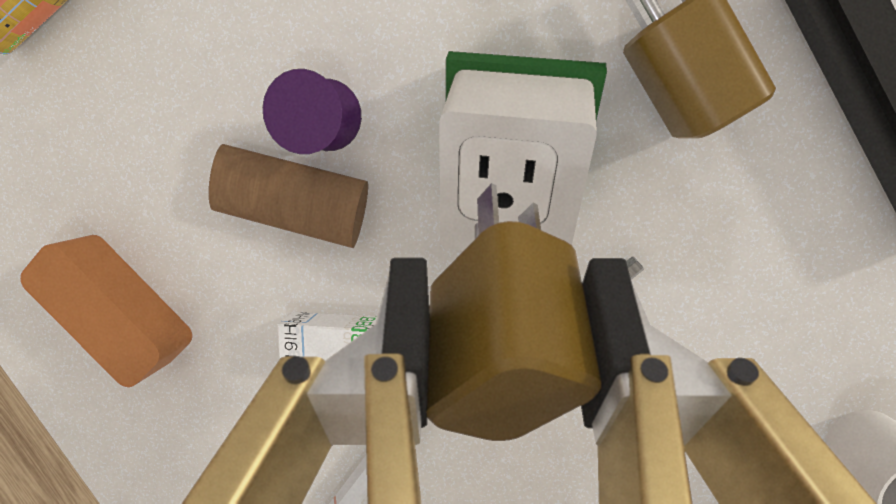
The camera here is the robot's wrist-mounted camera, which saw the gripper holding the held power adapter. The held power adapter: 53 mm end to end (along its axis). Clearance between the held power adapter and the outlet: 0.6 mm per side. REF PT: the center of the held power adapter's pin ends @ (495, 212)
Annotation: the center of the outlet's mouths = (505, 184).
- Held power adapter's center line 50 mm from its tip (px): (508, 394)
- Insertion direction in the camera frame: [0.16, -0.68, 0.72]
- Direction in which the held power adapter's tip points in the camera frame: [0.01, -0.77, 0.64]
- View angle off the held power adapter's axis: 46 degrees
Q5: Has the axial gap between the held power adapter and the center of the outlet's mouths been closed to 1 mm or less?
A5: No
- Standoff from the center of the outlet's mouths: 17.2 mm
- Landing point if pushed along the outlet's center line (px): (501, 174)
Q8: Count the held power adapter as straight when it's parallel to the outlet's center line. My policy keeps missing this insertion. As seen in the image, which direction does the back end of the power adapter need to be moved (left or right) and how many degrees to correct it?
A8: Left, 9 degrees
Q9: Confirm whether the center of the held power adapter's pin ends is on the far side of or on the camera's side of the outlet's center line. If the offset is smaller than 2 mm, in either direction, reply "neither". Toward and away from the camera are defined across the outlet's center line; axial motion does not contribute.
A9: Camera's side
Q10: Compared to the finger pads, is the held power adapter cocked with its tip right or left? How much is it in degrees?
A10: 0 degrees
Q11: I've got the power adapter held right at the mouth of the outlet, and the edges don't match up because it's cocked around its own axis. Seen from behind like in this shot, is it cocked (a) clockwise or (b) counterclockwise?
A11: a
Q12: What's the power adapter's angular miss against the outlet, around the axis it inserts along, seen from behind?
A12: 31 degrees clockwise
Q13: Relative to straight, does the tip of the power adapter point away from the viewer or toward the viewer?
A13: toward
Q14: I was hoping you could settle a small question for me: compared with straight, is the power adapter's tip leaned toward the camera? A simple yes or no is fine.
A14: Yes
